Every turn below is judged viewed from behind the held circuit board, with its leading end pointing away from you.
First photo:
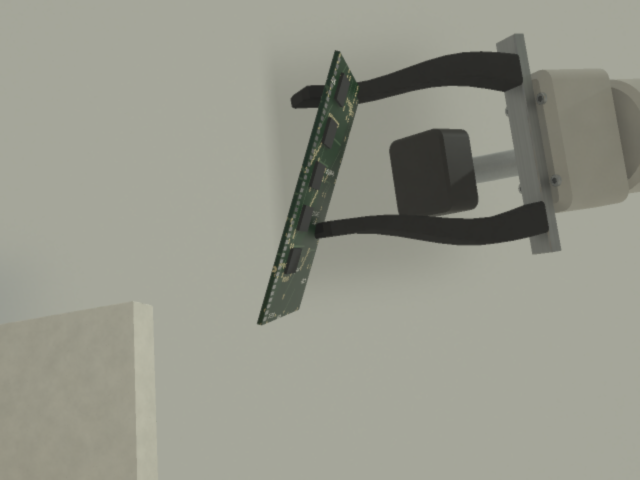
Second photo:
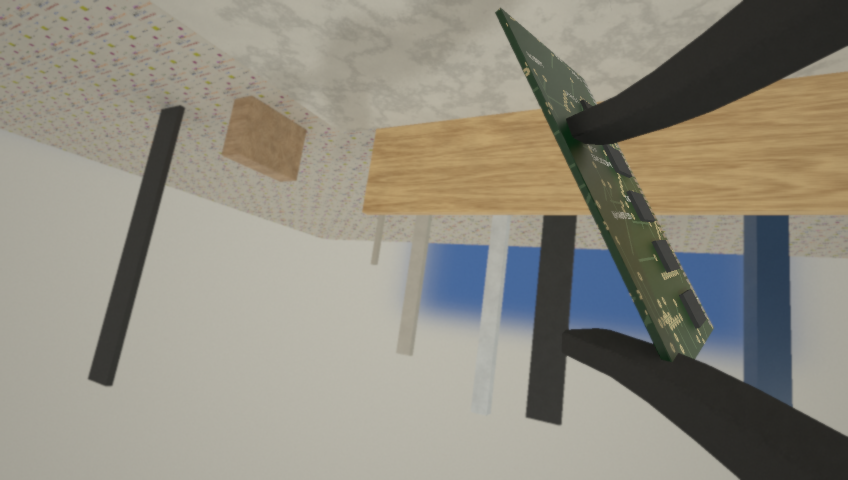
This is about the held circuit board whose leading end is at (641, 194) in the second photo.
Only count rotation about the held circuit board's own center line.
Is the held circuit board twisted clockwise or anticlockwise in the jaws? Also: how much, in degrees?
Anticlockwise, 26°
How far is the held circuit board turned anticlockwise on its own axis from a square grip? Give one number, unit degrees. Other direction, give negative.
26
